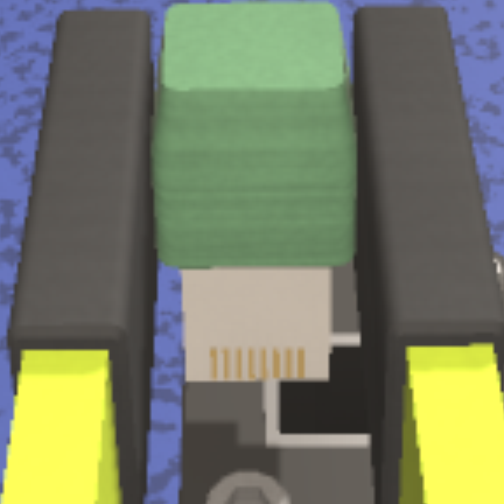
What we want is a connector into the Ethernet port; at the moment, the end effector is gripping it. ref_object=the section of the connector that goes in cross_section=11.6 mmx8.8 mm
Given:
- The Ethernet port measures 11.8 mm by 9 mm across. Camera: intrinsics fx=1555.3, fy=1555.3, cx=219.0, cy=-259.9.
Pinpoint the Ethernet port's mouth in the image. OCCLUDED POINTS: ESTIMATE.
(348, 399)

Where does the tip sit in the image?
(257, 349)

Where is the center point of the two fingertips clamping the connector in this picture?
(253, 114)

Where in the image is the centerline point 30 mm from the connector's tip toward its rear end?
(252, 65)

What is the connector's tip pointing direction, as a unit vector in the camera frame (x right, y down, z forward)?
[0.02, 0.88, 0.47]

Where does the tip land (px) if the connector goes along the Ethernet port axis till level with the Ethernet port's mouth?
(258, 395)

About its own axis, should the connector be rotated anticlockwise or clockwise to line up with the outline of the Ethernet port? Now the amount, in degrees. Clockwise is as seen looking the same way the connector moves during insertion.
0°

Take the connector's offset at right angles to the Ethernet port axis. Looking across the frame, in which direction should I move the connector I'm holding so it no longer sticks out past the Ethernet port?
To the right.

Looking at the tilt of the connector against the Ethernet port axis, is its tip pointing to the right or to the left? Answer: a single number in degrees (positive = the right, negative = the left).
0

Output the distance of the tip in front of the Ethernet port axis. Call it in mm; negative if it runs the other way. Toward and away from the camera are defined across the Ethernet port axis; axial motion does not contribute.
-0.2
